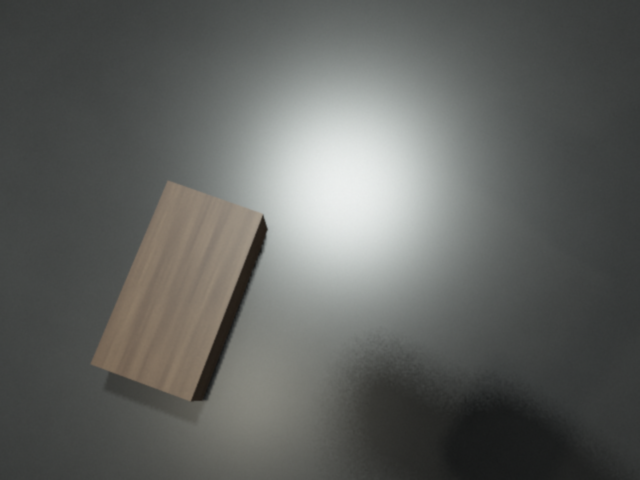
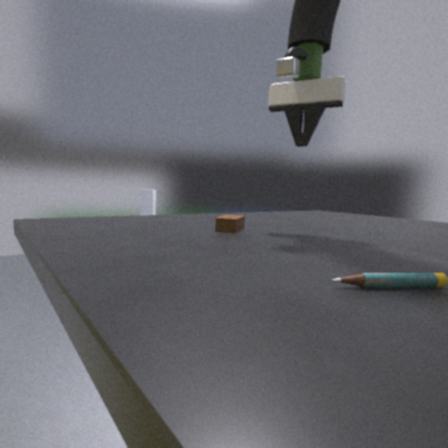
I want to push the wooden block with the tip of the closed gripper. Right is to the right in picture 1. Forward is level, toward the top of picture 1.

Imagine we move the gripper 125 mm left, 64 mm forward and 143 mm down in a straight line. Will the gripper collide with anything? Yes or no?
No
